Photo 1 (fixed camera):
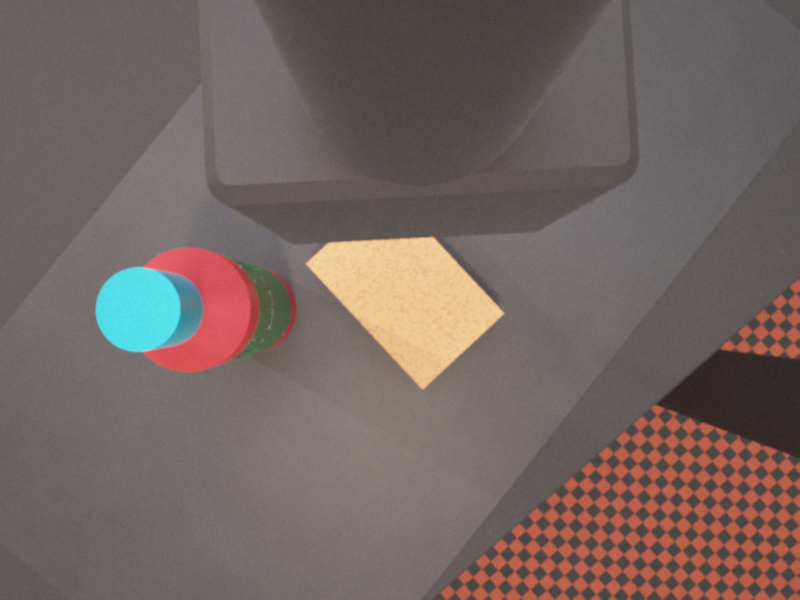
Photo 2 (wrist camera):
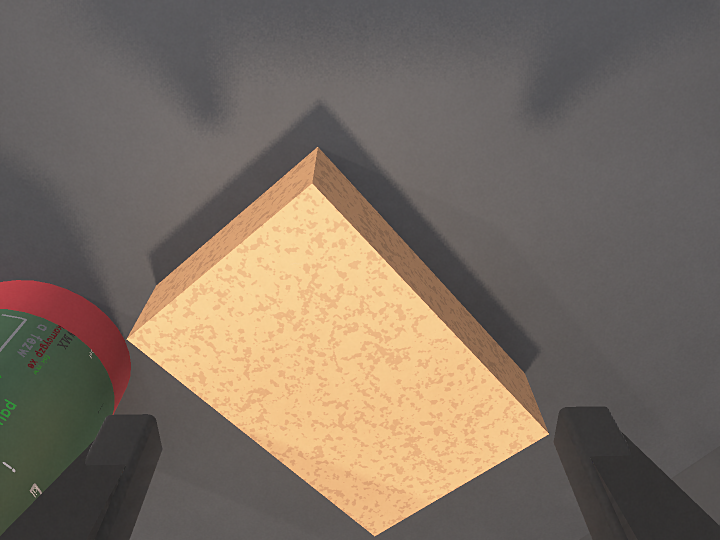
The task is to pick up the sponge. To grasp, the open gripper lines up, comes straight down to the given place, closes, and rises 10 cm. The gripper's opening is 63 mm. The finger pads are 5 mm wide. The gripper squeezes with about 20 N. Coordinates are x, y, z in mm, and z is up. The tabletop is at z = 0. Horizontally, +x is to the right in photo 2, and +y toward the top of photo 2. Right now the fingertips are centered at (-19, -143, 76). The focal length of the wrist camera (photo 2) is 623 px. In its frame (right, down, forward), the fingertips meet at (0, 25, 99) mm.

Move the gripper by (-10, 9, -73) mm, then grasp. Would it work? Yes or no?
No

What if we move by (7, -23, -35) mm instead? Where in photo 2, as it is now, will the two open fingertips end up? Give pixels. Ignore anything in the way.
(249, 399) and (526, 394)

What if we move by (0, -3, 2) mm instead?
(159, 456) and (556, 449)

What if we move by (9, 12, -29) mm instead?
(238, 276) and (567, 271)

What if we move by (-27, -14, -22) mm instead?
(64, 409) and (378, 404)

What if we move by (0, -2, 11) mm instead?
(141, 494) and (575, 486)
